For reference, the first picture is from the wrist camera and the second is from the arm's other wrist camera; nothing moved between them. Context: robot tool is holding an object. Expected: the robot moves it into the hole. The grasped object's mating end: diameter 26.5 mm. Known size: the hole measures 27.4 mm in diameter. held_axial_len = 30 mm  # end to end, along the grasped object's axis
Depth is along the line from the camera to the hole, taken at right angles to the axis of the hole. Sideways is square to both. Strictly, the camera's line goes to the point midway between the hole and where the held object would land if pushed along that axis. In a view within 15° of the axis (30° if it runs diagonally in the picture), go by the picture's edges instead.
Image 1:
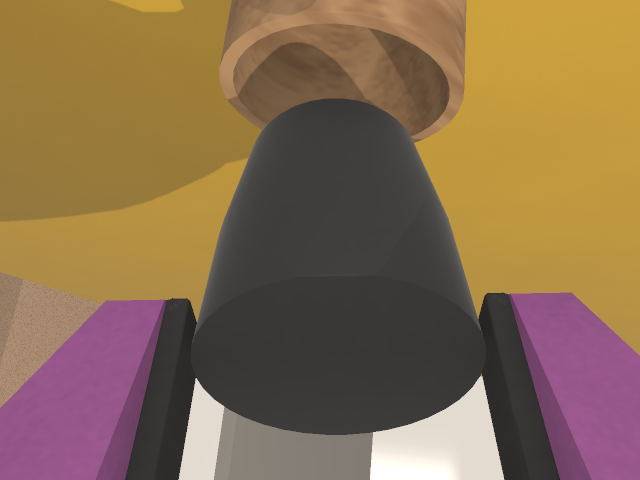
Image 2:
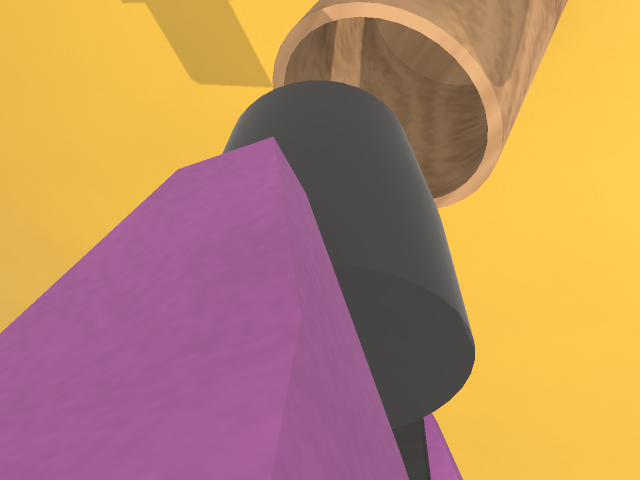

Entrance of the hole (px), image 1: [340, 95]
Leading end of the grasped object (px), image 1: [333, 170]
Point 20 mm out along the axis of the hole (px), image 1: [325, 243]
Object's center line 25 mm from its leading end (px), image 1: [336, 326]
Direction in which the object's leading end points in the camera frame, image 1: [0.00, -0.72, 0.69]
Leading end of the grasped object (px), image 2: [318, 158]
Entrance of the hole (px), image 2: [379, 119]
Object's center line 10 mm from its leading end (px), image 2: [317, 214]
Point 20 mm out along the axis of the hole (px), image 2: [309, 226]
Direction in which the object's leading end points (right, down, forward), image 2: [0.00, -0.72, 0.69]
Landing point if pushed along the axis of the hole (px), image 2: [345, 120]
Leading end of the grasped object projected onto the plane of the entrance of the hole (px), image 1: [339, 116]
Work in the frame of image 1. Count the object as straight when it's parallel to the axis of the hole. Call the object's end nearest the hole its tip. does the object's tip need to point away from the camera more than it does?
no
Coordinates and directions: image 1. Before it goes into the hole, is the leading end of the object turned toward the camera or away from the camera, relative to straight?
away
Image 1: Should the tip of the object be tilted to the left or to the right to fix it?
The tip should be tilted to the right.
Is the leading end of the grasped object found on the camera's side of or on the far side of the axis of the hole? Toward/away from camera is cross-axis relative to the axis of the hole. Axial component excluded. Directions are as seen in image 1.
Far side
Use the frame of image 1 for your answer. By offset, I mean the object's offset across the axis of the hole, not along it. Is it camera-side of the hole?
No.
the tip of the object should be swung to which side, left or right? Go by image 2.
right
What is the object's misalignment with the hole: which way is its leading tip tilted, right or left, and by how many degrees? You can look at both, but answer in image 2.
Left, 21 degrees
